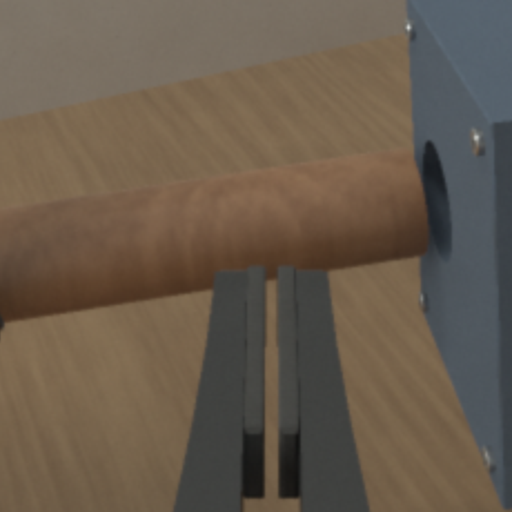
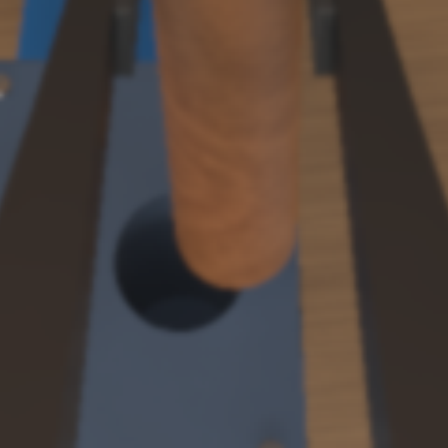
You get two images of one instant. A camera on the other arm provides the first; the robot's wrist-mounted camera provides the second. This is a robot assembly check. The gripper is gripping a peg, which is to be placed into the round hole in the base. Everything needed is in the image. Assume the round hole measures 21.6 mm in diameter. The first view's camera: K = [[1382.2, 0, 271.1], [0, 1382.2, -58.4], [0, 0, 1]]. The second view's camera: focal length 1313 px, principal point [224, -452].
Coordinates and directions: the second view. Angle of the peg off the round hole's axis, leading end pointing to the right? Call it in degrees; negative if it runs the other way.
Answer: 2
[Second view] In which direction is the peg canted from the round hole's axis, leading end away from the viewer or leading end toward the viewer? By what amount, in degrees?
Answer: 0 degrees
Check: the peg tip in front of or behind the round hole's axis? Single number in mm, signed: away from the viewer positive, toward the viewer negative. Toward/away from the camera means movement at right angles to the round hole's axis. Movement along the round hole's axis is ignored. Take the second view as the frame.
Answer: 4.6
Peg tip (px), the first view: [413, 201]
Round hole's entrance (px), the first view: [437, 200]
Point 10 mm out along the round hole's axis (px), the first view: [381, 208]
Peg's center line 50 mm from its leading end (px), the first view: [142, 243]
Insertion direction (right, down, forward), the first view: [0.99, -0.11, 0.09]
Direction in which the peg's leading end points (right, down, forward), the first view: [0.98, -0.13, 0.13]
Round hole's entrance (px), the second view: [181, 259]
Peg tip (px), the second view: [236, 223]
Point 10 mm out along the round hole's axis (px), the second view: [180, 230]
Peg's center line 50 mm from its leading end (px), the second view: [229, 56]
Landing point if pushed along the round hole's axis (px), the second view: [236, 230]
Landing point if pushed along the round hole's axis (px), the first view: [426, 199]
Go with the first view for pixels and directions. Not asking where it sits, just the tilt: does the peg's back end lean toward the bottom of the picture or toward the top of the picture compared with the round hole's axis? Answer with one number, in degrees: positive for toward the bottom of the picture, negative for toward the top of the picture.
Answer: 1
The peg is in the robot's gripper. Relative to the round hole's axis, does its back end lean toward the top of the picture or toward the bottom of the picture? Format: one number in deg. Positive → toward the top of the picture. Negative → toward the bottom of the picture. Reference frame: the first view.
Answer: -1
